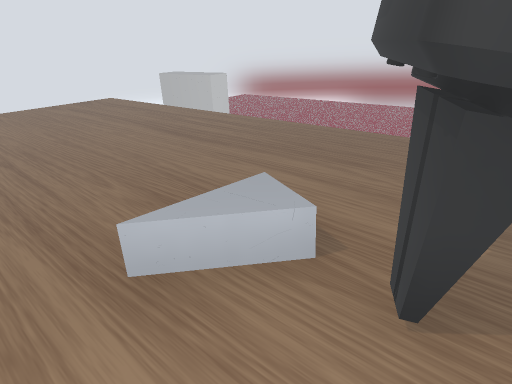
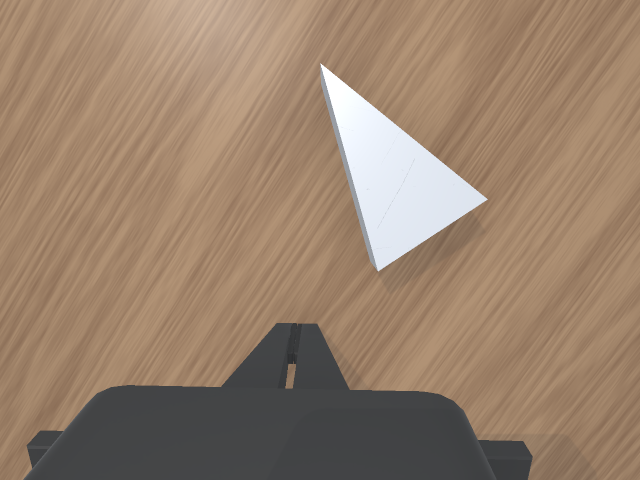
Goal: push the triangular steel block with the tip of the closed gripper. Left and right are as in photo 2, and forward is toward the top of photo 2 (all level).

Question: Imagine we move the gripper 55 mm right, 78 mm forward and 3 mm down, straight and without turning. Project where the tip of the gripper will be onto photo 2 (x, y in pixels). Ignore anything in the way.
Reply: (431, 138)

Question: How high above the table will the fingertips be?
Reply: 1 mm

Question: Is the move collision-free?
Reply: No

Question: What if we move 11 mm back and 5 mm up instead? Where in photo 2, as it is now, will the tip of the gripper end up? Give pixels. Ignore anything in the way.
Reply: (296, 358)
